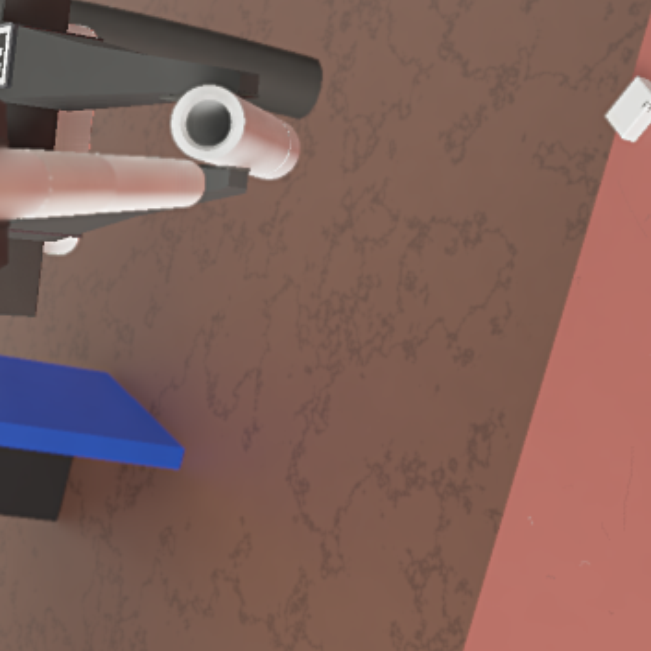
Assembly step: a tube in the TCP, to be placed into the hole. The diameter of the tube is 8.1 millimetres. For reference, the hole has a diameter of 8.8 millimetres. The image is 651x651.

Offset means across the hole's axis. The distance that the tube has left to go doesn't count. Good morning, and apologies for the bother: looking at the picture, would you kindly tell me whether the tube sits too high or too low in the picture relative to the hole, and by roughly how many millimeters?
Too low, by 11 mm
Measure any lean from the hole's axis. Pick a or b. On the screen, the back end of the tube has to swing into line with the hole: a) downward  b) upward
b
